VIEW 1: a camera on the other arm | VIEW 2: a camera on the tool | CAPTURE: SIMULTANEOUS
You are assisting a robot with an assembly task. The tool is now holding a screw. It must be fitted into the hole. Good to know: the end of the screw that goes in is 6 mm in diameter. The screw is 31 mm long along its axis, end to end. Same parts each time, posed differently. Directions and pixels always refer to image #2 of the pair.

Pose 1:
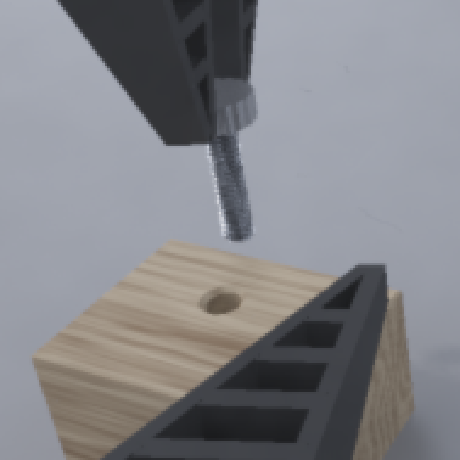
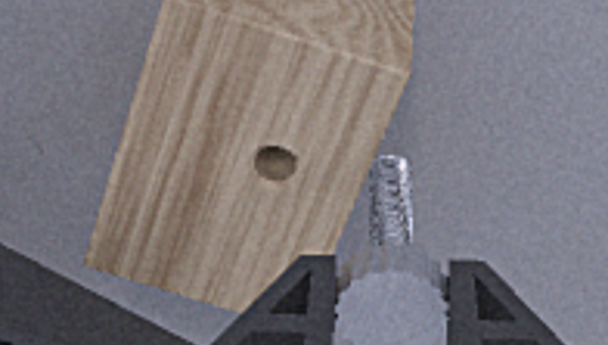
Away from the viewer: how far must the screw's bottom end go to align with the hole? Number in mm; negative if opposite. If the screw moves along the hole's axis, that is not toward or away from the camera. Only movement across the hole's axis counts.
3.7
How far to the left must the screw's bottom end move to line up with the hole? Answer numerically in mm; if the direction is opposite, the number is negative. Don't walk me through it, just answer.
17.1
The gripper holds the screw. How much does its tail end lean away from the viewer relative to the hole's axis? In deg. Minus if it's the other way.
0
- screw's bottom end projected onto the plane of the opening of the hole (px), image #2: x=391, y=162

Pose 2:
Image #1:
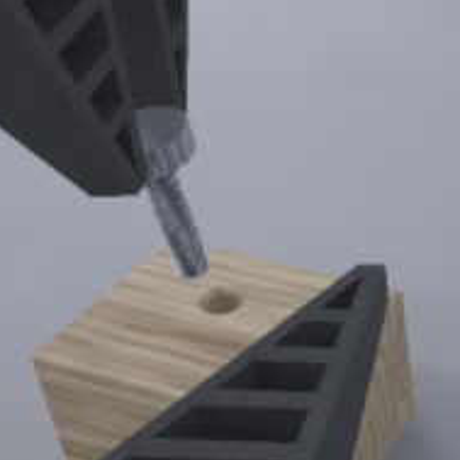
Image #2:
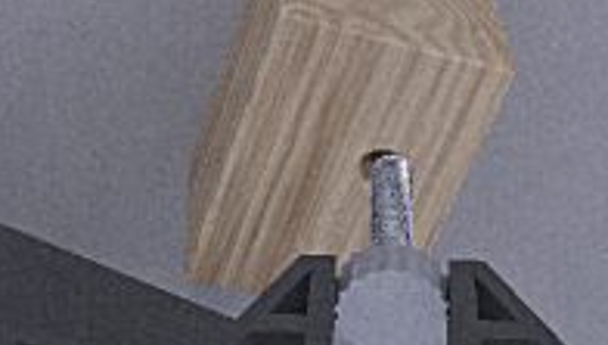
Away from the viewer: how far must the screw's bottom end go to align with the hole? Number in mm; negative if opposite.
4.4
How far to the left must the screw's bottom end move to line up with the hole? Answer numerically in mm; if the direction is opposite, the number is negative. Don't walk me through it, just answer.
1.7
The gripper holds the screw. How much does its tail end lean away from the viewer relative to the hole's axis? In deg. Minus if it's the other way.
-4
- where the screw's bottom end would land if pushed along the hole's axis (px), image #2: x=388, y=146
